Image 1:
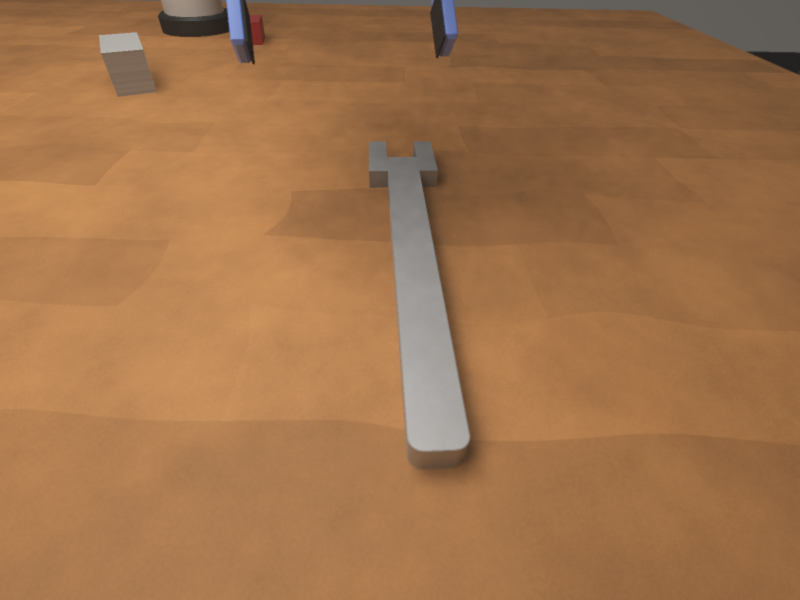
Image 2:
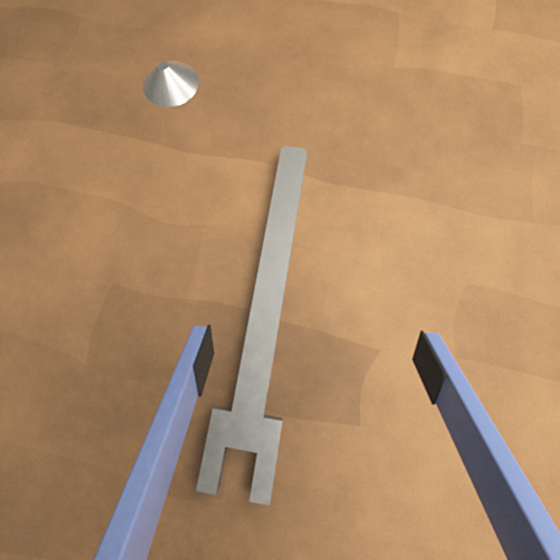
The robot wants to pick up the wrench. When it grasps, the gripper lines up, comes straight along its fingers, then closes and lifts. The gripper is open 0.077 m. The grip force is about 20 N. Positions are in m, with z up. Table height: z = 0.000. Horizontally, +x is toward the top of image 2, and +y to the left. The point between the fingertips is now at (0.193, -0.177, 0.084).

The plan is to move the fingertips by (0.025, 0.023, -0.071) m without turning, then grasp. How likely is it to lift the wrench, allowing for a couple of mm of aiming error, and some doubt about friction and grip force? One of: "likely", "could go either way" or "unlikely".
could go either way

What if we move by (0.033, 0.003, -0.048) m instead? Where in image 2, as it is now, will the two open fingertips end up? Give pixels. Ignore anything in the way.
(229, 284) and (368, 288)

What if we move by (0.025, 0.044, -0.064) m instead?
(167, 304) and (295, 308)
